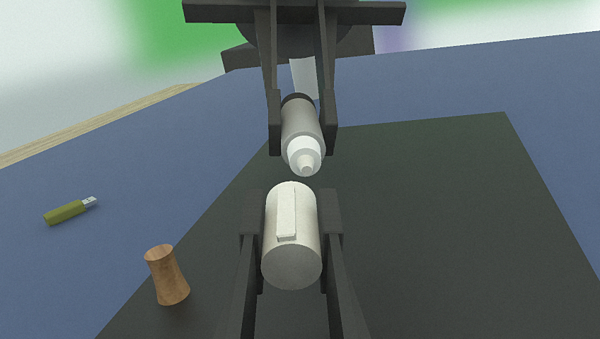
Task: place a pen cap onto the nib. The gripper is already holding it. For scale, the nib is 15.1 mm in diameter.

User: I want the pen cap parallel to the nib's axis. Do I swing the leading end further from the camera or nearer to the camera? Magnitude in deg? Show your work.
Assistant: If it were straight, the pen cap would be seen about 31° from end-on
It's seen about 34° from end-on
Its back end leans 34 - 31 = 3° further from the camera, so its leading end points nearer to the camera
Answer: further, 3°
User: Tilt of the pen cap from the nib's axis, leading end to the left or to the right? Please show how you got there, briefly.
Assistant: Leading end at x=291, y=202
30 mm back along its center line: x=291, y=258
If it were straight, that would be at x=294, y=254
The difference has a component of 4.0 px to the left
At about 3.38 px/mm, that's 4.0 / 3.38 = 1.2 mm
Its back end leans asin(1.2 / 30) = 2° that way, so its leading end points to the right
Answer: right
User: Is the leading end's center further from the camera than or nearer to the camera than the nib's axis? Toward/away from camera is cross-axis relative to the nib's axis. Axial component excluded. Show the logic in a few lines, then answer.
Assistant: Leading end at x=291, y=202, nib at x=306, y=170
Gap along the axis ≈ 24.9 mm
Pushed straight on, it lands at x=288, y=170
Its miss has a component of 2.1 px nearer to the camera
Scale that way ≈ 2.18 px/mm
Offset = 2.1 / 2.18 = 1.0 mm
Answer: nearer
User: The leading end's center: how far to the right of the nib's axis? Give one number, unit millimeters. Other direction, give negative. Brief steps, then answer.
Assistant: Leading end at x=291, y=202, nib at x=306, y=170
Gap along the axis ≈ 24.9 mm
Pushed straight on, it lands at x=288, y=170
Its miss has a component of 17.8 px to the left
Scale that way ≈ 2.44 px/mm
Offset = 17.8 / 2.44 = 7.3 mm
Answer: -7.3
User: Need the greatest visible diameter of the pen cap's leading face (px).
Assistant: 50 px
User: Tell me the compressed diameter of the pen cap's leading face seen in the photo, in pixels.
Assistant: 41 px
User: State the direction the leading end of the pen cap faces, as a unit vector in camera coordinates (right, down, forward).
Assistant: [-0.02, -0.50, 0.87]
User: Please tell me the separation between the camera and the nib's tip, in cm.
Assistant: 17.7 cm
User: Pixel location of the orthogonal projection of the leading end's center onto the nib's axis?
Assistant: x=311, y=202
